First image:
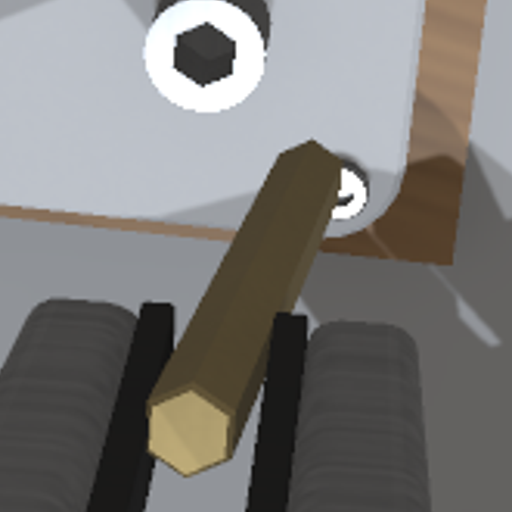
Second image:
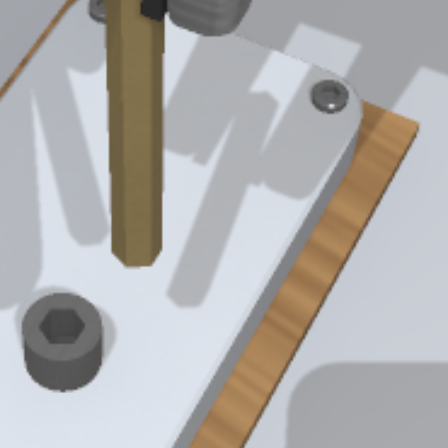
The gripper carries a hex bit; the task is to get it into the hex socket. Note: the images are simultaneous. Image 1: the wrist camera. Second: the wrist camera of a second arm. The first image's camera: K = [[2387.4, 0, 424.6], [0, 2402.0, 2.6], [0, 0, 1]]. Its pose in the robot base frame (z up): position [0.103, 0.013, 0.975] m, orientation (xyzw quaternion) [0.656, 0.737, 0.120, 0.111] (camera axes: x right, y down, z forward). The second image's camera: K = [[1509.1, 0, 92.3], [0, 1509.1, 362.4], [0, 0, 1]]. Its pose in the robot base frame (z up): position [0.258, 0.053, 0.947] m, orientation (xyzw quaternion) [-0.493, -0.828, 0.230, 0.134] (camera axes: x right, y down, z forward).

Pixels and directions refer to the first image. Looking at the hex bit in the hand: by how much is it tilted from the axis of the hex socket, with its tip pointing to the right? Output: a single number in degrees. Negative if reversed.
6
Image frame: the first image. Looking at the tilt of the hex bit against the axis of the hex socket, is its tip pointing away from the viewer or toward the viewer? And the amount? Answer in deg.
6° away
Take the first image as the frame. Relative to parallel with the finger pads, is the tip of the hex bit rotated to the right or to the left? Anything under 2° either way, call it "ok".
right
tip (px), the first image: [310, 173]
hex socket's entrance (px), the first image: [204, 54]
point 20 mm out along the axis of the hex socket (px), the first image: [179, 147]
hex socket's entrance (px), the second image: [62, 326]
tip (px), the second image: [137, 253]
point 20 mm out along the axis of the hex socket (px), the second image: [57, 230]
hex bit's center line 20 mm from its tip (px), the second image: [135, 113]
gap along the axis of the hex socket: 22.3 mm
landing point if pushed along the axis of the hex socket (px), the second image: [133, 358]
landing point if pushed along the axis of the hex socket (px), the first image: [324, 67]
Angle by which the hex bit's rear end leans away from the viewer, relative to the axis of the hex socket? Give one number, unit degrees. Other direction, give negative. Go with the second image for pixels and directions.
8
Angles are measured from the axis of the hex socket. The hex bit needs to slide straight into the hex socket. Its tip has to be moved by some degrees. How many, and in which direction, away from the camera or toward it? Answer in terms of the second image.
8 degrees, away from the camera.
